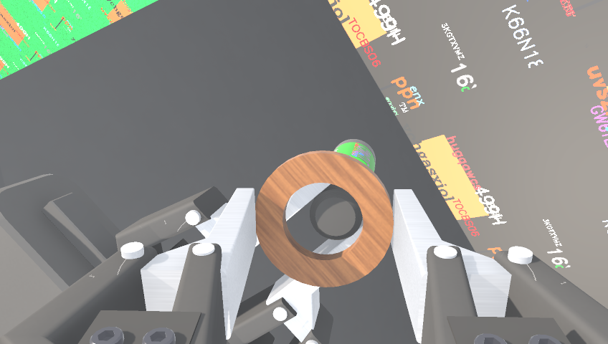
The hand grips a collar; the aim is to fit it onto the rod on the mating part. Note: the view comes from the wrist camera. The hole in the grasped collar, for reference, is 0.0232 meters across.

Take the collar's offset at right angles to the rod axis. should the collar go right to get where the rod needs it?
yes
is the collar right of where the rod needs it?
no
